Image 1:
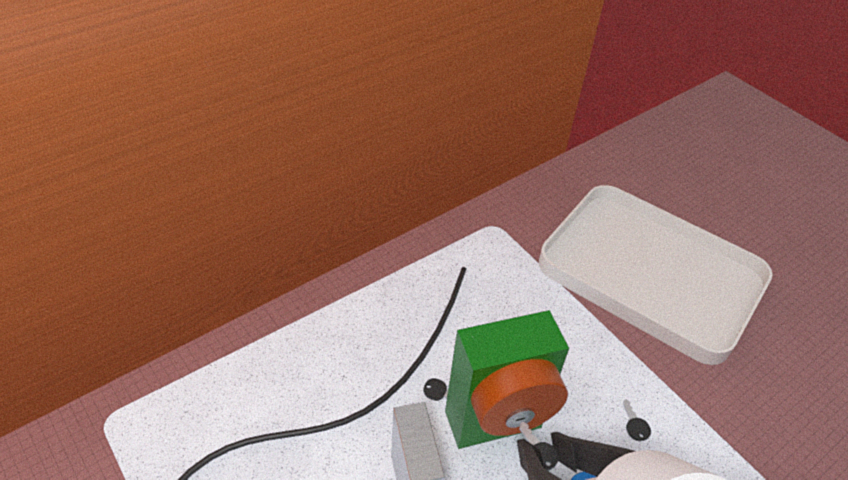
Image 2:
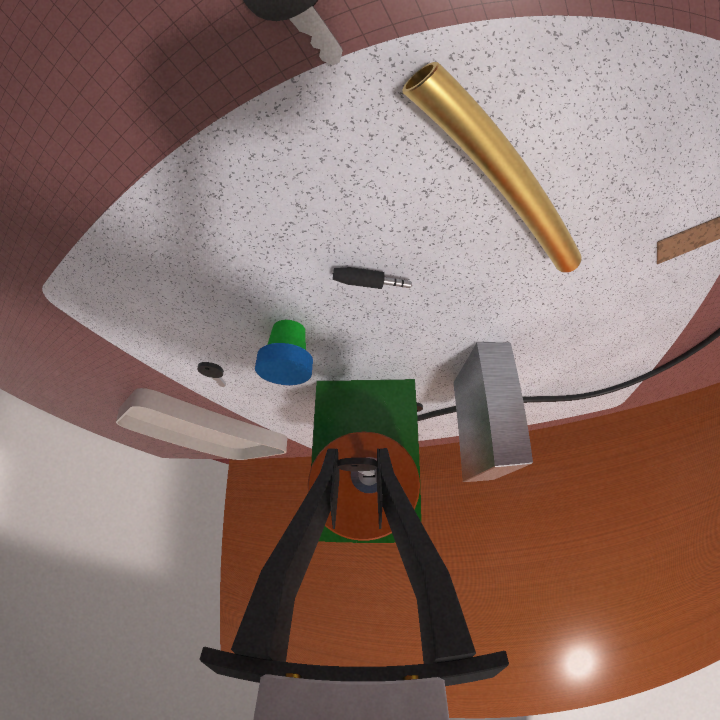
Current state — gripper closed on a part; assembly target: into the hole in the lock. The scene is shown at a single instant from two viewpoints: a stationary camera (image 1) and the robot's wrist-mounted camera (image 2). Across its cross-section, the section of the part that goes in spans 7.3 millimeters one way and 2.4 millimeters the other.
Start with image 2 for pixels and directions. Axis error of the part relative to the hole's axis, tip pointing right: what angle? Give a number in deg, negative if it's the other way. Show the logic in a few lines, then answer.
Tip at (369, 473)
30 mm back along its center line: (357, 464)
If it were straight, that would be at (367, 465)
The difference has a component of 10.2 px left
At about 1.9 px/mm, that's 10.2 / 1.9 = 5.4 mm
Its rear end leans asin(5.4 / 30) = 10° that way, so its tip points right
Answer: 10
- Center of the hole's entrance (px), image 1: (520, 419)
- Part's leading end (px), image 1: (521, 423)
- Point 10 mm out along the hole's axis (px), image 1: (525, 430)
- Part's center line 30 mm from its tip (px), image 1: (543, 457)
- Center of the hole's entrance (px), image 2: (369, 474)
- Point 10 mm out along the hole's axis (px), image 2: (368, 472)
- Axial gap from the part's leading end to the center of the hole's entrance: 3.2 mm
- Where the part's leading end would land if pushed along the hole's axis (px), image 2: (369, 474)
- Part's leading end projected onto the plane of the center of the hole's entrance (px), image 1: (520, 419)

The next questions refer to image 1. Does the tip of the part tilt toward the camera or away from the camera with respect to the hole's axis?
Toward
